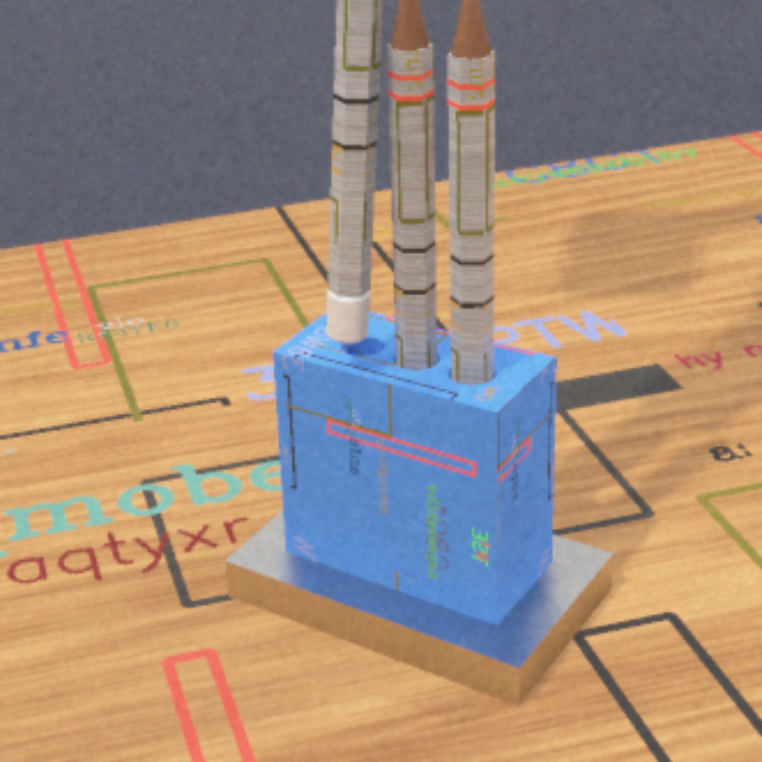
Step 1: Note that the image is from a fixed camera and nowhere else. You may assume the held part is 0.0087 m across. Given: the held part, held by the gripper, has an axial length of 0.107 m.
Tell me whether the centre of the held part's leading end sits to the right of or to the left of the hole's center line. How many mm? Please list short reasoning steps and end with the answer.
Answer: Bottom at (347, 337), hole at (363, 345)
Gap along the axis ≈ 8.3 mm
Pushed straight in, it lands at (348, 372)
Its miss has a component of 15.5 px to the left
Scale that way ≈ 4.76 px/mm
Offset = 15.5 / 4.76 = 3.3 mm
So: left, 3.3 mm
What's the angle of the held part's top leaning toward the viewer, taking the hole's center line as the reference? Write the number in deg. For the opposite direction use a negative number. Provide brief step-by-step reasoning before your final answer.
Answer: Bottom at (347, 337)
50 mm back along its center line: (356, 101)
If it were straight, that would be at (337, 105)
The difference has a component of 4.5 px away from the viewer
At about 1.72 px/mm, that's 4.5 / 1.72 = 2.6 mm
Its top leans asin(2.6 / 50) = 3° that way, so its bottom points toward the viewer
So: -3
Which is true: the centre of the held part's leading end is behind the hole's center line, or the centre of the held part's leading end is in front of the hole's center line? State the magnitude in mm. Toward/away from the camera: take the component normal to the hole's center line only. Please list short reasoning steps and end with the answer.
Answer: Bottom at (347, 337), hole at (363, 345)
Gap along the axis ≈ 8.3 mm
Pushed straight in, it lands at (348, 372)
Its miss has a component of 26.9 px toward the viewer
Scale that way ≈ 2.25 px/mm
Offset = 26.9 / 2.25 = 12.0 mm
So: in front, 12.0 mm
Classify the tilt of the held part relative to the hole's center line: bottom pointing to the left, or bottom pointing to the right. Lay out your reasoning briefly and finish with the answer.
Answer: Bottom at (347, 337)
50 mm back along its center line: (356, 101)
If it were straight, that would be at (337, 105)
The difference has a component of 19.1 px to the right
At about 5.22 px/mm, that's 19.1 / 5.22 = 3.7 mm
Its top leans asin(3.7 / 50) = 4° that way, so its bottom points to the left
So: left
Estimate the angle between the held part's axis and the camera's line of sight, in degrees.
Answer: 66 degrees
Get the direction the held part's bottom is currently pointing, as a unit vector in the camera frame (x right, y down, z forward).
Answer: [0.00, 0.92, 0.40]
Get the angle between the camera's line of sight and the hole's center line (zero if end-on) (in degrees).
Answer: 62 degrees
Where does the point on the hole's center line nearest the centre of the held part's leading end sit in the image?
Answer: (361, 310)
